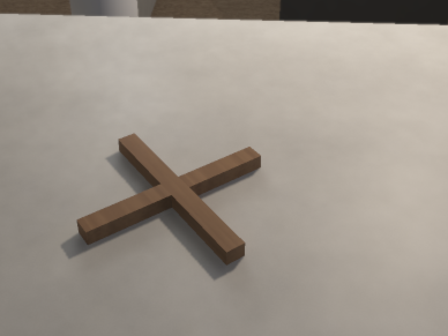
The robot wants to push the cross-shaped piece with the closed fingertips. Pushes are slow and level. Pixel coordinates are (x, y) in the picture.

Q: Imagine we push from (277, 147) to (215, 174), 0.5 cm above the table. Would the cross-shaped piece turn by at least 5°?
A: No.
